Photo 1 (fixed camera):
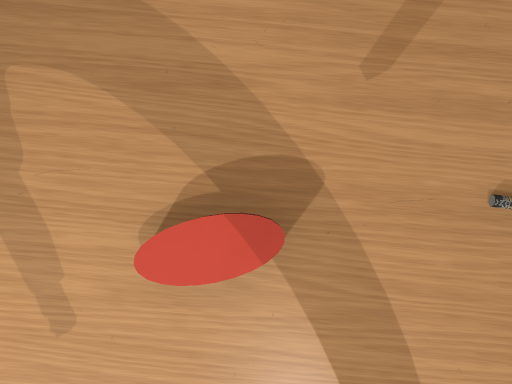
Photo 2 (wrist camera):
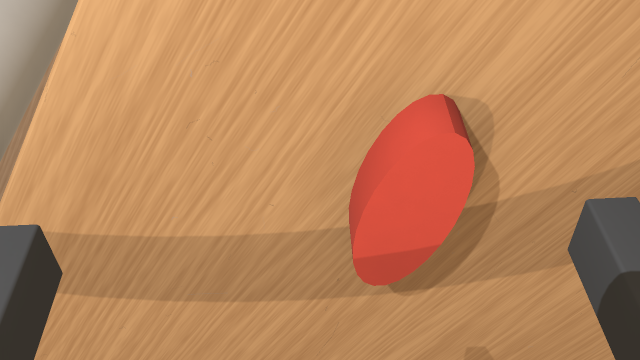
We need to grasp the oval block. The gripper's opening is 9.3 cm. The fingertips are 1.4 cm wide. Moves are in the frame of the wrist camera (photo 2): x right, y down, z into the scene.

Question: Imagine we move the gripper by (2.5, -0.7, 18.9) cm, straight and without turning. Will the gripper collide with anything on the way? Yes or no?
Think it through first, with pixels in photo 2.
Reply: Path of the gripper's tip: (315, 238) to (369, 186)
Height above the table: 18.0 cm to 3.8 cm
Nothing is in the way.
Answer: No

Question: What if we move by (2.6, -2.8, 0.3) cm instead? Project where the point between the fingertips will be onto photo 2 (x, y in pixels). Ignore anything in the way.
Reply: (459, 82)

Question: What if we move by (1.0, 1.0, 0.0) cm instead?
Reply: (372, 294)
